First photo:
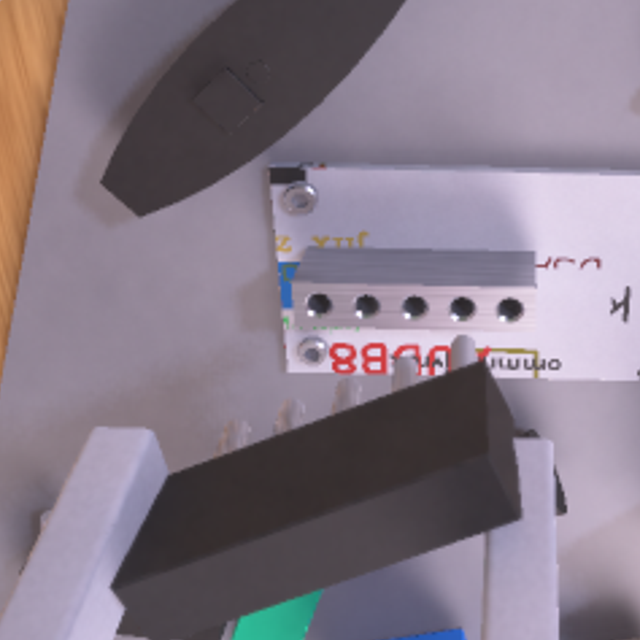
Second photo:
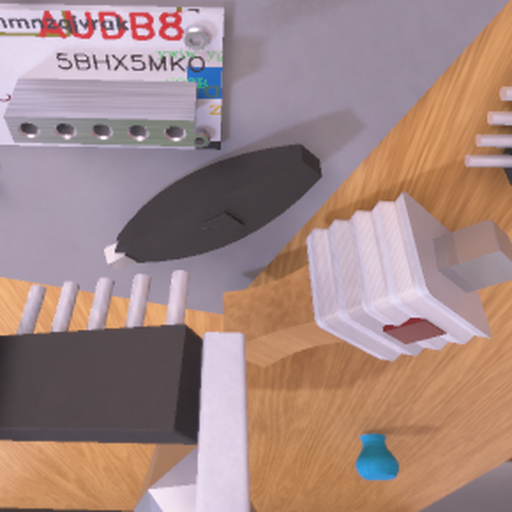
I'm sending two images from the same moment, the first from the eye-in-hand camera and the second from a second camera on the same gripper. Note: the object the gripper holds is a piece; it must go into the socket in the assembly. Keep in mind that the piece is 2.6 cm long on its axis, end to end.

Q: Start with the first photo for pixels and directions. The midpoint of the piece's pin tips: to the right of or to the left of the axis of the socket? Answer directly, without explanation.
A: Left
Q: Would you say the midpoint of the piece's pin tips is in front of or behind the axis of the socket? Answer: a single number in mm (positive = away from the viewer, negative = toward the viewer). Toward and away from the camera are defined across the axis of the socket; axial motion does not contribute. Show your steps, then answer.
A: The first photo: leading end at (349,387), socket at (414,307)
The second photo: leading end at (106,281), socket at (101,132)
Let g be the gap along the axis, d the offset away from the first photo's camera, and s the offset to the right in the first photo
s ≈ -6.4 mm
In the first photo it looks 11.4 mm out along the axis: 0.57 g + 0.82 d + 0.03 s = 11.4
In the second photo it looks 27.9 mm out along the axis: 0.77 g - 0.64 d + 0.03 s = 27.9
Solving: g = 30.6 mm, d = -7.1 mm
Answer: -7.1
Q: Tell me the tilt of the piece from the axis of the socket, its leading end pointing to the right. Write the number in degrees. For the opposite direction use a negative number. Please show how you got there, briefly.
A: Leading end at (349,387)
20 mm back along its center line: (325,506)
If it were straight, that would be at (313,511)
The difference has a component of 10.2 px to the right
At about 9.41 px/mm, that's 10.2 / 9.41 = 1.1 mm
Its back end leans asin(1.1 / 20) = 3° that way, so its leading end points to the left
Answer: -3
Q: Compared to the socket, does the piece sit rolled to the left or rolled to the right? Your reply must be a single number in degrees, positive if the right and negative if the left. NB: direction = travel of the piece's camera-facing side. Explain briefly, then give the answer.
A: Across its leading end, its midline runs from (227,432) to (474,341)
Matched to the socket, that would run from (211,389) to (484,385)
So it's rolled about 23° to the left
Answer: -23
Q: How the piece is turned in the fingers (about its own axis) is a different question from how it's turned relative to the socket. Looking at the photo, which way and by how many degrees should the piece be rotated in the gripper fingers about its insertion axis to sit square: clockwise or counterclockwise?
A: clockwise, 23°
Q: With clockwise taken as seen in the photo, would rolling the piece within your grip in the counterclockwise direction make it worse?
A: Yes
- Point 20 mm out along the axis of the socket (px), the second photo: (85,209)
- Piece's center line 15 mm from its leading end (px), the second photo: (88,362)
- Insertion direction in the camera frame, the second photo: [0.02, -0.74, 0.67]
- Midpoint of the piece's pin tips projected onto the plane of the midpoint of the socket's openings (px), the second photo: (126,156)
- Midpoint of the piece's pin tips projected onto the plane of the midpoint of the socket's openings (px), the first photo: (384,263)
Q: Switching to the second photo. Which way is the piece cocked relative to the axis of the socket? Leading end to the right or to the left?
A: Right
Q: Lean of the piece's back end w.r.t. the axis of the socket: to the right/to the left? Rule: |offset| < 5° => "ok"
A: ok
